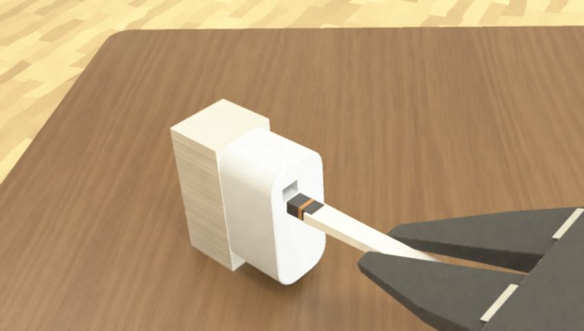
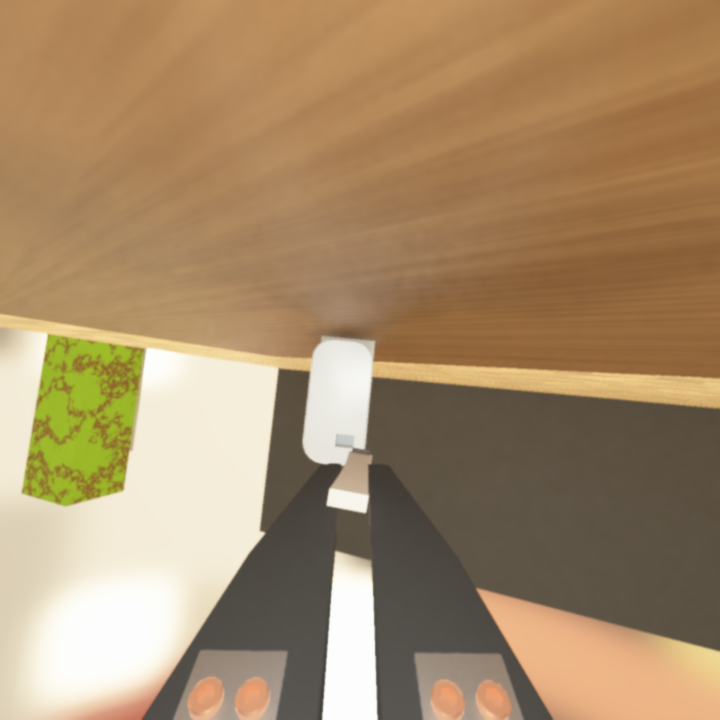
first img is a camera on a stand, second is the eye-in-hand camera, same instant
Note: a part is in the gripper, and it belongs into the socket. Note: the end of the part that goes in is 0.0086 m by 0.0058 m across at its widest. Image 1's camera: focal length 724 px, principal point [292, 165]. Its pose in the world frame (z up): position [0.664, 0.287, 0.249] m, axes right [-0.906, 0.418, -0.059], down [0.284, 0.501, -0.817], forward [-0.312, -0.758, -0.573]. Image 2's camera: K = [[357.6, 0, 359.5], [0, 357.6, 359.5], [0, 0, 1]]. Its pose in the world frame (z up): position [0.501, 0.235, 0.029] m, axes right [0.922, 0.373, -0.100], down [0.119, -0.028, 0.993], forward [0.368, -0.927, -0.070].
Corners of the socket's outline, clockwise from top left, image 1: [281, 190], [297, 179], [298, 191], [283, 202]
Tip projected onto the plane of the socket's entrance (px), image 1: [275, 193]
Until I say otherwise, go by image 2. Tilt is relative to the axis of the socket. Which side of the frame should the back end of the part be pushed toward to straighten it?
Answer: Right
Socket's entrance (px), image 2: [344, 441]
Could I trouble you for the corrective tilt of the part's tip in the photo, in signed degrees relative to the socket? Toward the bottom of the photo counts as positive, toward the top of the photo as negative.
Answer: -1.5°
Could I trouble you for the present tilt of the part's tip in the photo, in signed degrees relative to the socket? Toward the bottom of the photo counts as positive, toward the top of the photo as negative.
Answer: +1.5°
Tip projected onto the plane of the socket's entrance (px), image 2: [360, 450]
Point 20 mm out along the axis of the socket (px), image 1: [325, 208]
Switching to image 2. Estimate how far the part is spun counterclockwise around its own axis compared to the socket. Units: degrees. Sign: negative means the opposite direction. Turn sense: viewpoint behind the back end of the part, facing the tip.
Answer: -3.9
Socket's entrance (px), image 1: [290, 191]
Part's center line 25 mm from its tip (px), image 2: [358, 463]
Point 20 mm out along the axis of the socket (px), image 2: [342, 447]
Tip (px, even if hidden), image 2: [360, 454]
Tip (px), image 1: [292, 202]
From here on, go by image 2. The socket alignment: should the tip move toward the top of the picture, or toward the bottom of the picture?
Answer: Up
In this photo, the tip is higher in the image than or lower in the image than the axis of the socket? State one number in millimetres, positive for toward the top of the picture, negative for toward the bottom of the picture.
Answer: -5
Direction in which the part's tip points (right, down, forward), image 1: [-0.76, -0.35, 0.54]
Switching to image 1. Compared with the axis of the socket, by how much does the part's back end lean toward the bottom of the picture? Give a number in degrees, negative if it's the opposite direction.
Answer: -0.7
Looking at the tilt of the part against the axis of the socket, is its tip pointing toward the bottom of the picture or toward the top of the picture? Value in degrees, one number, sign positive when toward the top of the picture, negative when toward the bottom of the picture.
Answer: -0.7
